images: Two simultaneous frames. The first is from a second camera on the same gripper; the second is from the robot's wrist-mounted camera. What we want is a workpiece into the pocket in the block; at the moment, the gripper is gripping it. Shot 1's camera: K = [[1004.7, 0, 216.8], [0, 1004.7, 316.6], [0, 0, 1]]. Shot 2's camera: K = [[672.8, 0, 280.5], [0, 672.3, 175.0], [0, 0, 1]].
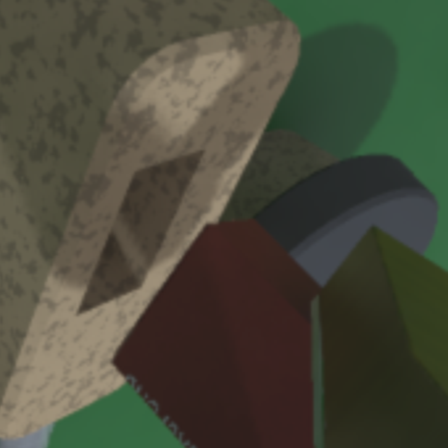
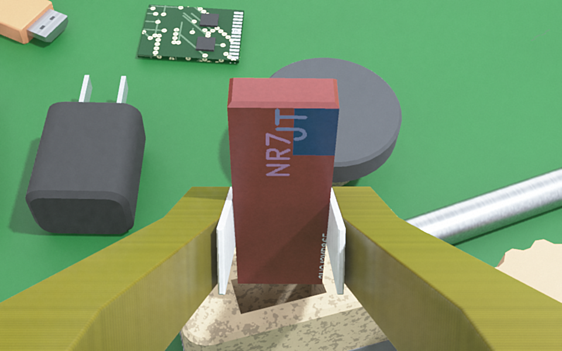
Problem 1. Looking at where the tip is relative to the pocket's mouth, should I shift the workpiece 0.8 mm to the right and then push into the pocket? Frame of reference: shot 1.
Not yet. Turn the workpiece 17° anticlockwise, as seen from its back end. Then make that move, and slide it straight in.

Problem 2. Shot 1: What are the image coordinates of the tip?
x=176, y=286

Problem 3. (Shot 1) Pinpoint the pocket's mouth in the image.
x=138, y=235

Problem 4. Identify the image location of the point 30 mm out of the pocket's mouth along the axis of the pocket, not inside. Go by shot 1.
x=324, y=432

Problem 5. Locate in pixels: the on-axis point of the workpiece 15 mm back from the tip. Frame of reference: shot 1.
x=269, y=386

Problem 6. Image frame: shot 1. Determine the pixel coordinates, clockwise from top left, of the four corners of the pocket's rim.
x=134, y=171, x=206, y=148, x=141, y=288, x=75, y=316

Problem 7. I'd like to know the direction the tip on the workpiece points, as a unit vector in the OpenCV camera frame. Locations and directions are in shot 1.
[-0.65, -0.69, 0.31]

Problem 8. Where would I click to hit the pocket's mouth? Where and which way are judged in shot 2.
x=278, y=286

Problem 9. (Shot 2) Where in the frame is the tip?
x=279, y=271

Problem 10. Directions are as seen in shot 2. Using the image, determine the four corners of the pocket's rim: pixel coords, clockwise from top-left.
x=230, y=279, x=313, y=260, x=327, y=292, x=240, y=314

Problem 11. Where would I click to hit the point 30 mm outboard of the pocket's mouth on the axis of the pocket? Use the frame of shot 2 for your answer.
x=279, y=209

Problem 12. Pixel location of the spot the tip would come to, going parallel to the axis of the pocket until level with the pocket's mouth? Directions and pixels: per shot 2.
x=279, y=289

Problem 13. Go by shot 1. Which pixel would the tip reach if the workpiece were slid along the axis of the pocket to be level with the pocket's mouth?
x=131, y=238
